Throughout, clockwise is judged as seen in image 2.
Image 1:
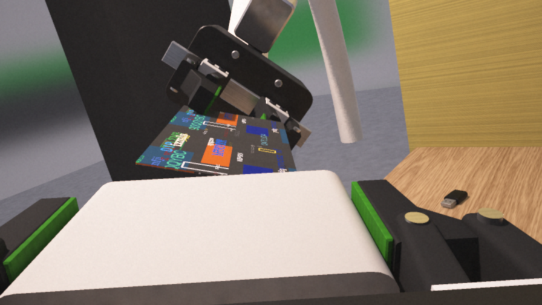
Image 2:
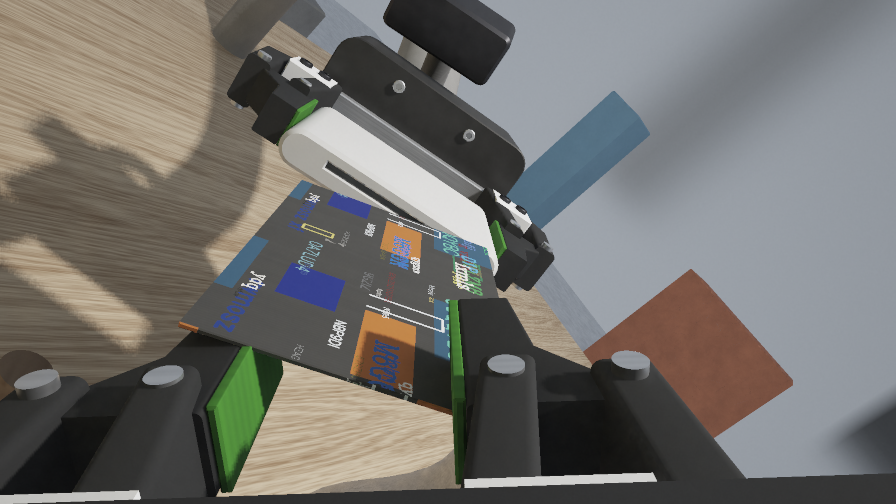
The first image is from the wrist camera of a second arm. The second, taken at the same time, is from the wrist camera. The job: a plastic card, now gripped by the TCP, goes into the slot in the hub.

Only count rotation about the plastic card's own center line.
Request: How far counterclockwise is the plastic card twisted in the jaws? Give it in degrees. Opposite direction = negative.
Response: -23.0

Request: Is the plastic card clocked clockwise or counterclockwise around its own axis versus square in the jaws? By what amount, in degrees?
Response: Clockwise, 23.0°
